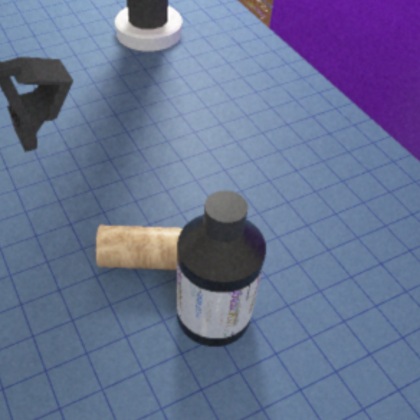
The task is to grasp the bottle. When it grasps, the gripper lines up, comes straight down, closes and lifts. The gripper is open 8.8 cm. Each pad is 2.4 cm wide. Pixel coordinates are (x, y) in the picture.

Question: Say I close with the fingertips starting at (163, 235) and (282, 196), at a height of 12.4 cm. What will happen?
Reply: It's held firmly, and lifts cleanly.
